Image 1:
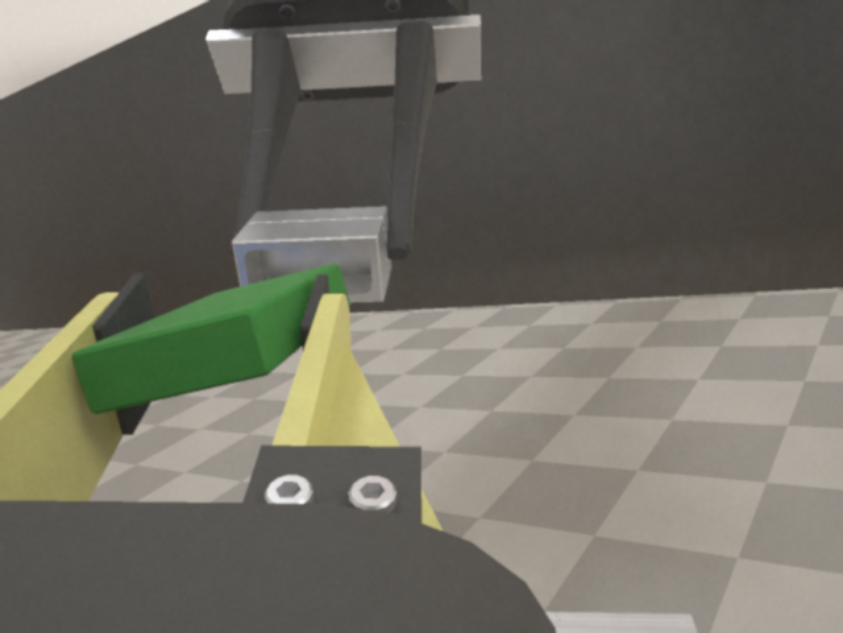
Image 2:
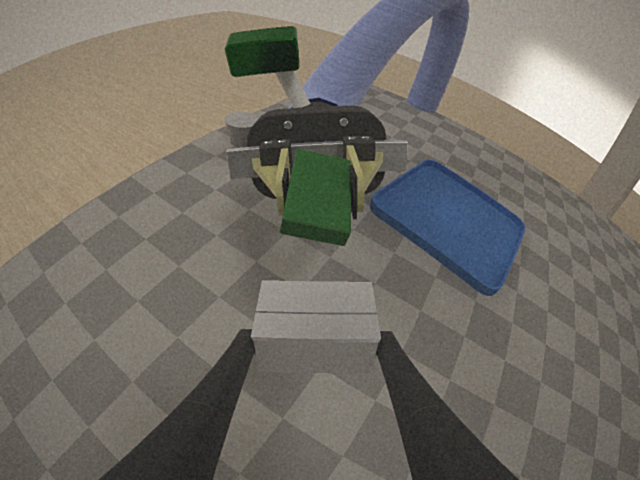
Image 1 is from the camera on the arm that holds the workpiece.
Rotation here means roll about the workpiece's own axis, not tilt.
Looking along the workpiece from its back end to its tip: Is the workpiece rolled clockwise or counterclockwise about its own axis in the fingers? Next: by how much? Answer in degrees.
14.6° counterclockwise

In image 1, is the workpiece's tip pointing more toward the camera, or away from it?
away

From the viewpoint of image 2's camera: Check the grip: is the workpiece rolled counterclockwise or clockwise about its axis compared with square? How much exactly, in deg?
14.6° clockwise

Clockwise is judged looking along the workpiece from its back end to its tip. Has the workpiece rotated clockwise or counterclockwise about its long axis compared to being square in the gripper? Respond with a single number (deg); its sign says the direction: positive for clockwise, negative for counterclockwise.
-14.6

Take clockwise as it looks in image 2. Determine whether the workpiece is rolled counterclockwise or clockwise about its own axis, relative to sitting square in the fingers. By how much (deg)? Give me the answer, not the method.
14.6° clockwise
